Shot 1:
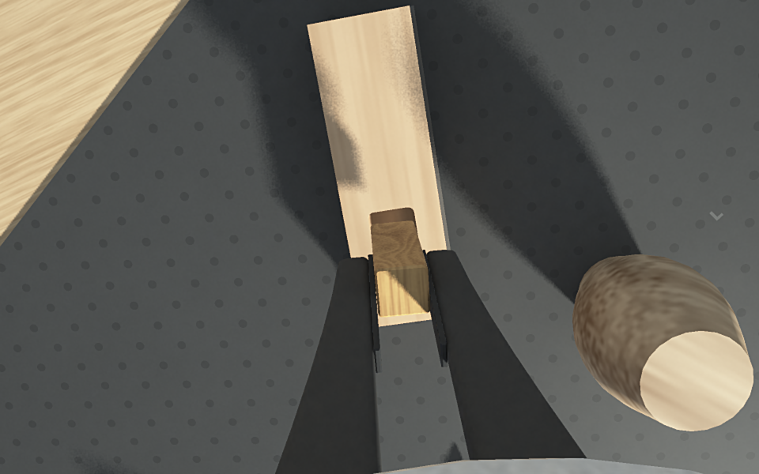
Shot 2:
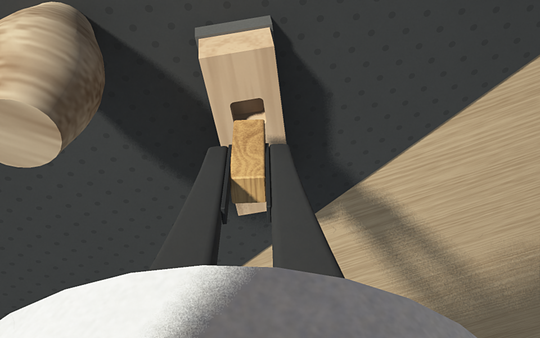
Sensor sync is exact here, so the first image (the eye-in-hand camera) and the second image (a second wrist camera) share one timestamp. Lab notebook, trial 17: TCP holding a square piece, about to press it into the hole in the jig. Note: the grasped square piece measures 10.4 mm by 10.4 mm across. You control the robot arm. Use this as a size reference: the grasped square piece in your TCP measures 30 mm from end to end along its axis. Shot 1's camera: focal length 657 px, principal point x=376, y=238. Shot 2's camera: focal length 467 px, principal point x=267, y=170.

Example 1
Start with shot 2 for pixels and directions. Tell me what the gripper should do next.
Tilt the square piece's tail end 5° right and 5° to the far side, pivoting on its tip. Turn it 5° counterclockwise, as seen from its tail end. Then slide it straight in.
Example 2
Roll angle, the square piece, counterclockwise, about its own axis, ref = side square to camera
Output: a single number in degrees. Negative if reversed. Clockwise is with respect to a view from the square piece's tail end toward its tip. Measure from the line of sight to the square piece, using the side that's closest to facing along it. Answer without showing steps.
5
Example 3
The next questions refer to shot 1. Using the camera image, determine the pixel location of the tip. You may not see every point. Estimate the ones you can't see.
x=393, y=242
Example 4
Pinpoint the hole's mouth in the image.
x=393, y=232
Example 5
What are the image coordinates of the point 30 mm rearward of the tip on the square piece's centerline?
x=402, y=291
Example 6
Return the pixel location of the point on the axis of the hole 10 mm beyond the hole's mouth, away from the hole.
x=392, y=242
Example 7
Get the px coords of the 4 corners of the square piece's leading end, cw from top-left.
x=372, y=225, x=412, y=221, x=414, y=259, x=375, y=262
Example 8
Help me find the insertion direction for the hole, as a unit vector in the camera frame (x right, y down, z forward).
[0.06, -0.25, 0.97]
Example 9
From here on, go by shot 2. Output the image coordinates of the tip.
x=250, y=131
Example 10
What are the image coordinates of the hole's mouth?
x=248, y=113
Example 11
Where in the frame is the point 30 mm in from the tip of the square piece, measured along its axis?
x=248, y=190
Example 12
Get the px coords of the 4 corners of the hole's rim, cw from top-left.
x=229, y=102, x=262, y=97, x=266, y=123, x=235, y=129
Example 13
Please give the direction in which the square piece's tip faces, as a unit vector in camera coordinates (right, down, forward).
[-0.01, -0.63, 0.78]
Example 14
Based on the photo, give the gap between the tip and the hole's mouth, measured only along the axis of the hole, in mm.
10.3 mm
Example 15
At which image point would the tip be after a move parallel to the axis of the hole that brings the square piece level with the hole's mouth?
x=247, y=113
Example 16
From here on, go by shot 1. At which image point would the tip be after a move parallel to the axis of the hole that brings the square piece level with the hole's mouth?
x=395, y=232
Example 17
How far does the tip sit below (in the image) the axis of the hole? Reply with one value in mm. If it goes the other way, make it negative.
-0.1
